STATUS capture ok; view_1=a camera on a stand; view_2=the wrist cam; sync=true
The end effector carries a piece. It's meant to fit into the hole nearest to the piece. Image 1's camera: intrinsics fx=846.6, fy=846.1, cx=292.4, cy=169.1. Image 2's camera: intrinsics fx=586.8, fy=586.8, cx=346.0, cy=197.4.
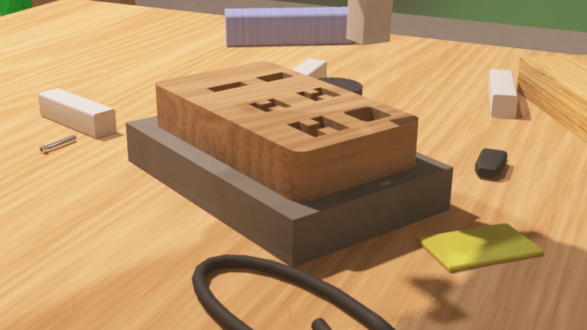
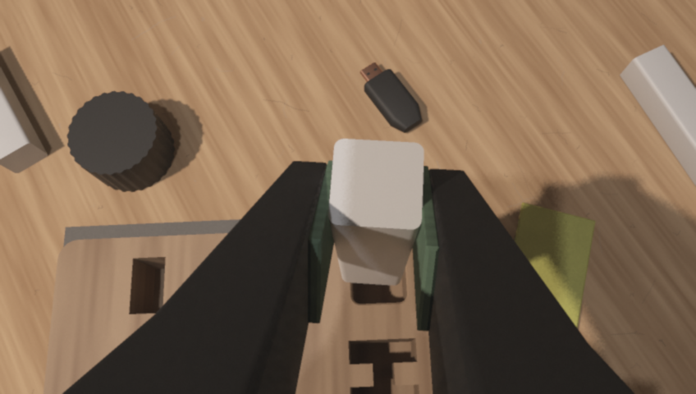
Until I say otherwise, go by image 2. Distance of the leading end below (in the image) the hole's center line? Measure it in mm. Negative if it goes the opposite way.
0.1

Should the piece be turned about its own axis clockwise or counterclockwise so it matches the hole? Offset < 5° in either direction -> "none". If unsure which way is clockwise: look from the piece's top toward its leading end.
Counterclockwise

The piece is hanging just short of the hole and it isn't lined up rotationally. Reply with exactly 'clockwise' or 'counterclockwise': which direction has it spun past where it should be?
clockwise

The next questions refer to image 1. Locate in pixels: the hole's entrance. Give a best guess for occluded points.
(367, 113)

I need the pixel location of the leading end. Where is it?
(368, 39)

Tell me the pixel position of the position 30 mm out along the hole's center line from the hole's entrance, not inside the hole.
(370, 50)

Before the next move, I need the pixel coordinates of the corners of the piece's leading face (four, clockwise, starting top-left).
(344, 37), (371, 34), (391, 41), (364, 45)

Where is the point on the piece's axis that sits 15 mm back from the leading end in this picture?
(369, 6)

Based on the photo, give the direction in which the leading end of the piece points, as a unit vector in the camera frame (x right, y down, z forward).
[-0.02, 0.92, 0.38]

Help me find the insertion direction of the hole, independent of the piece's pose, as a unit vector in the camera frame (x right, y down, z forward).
[-0.01, 0.92, 0.39]

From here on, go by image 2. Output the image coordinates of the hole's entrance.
(378, 275)

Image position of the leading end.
(372, 254)

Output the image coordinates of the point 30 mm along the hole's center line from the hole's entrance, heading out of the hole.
(380, 257)

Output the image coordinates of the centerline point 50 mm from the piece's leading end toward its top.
(376, 196)

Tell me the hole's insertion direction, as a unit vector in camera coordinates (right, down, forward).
[0.03, 0.29, 0.96]

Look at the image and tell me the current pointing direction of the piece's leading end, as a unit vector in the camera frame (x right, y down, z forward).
[0.03, 0.30, 0.95]

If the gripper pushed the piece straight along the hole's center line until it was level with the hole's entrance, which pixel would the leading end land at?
(371, 276)

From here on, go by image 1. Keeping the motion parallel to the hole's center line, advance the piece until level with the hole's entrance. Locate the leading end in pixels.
(364, 112)

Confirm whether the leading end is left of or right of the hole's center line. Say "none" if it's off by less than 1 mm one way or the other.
Left
